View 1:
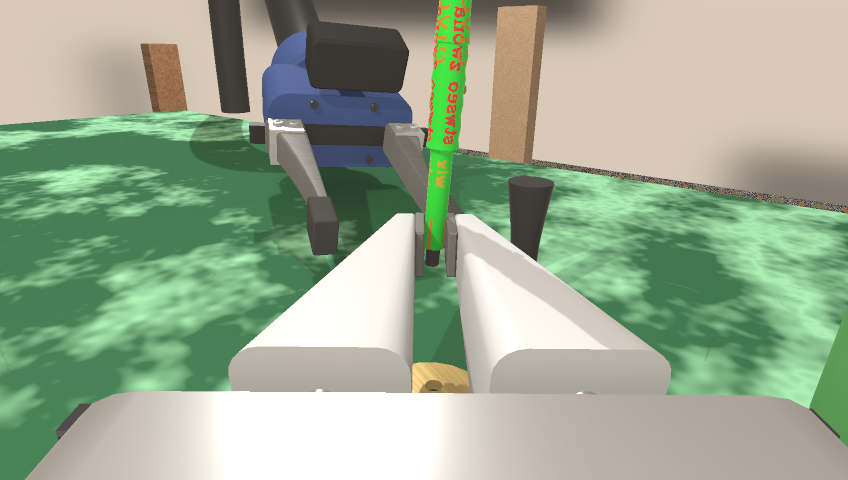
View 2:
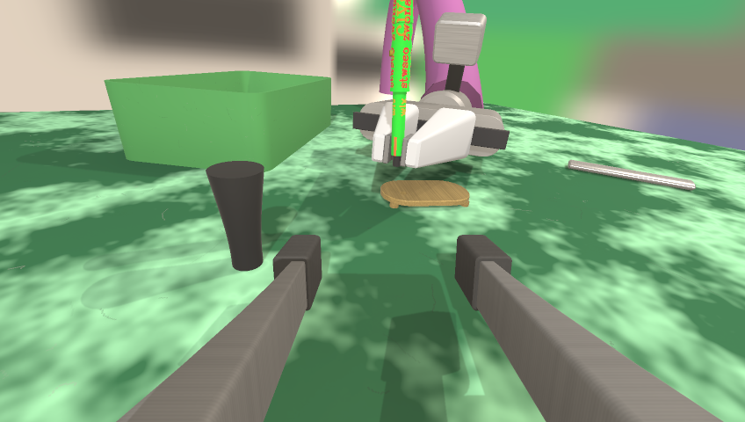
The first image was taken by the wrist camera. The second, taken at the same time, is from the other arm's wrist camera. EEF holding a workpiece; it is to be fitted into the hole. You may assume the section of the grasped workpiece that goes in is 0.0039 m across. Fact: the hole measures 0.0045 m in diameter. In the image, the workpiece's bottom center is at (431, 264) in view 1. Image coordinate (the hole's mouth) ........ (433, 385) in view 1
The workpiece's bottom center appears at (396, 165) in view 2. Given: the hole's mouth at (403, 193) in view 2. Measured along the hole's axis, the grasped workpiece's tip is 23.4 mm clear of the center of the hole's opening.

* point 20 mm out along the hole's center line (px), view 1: (435, 317)
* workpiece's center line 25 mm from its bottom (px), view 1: (439, 178)
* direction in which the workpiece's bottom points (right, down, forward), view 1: [-0.08, 0.93, 0.36]
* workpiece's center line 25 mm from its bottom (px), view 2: (398, 111)
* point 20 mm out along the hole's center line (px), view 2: (407, 159)
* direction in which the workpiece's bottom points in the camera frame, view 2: [-0.01, 0.91, 0.42]
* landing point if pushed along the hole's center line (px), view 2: (392, 209)
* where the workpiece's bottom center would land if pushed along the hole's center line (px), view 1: (430, 334)
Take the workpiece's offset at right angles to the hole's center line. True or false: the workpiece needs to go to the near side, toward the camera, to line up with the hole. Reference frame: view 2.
False
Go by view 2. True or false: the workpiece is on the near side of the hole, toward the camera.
True
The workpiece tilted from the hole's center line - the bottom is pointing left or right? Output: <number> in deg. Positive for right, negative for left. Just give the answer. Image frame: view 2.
+3
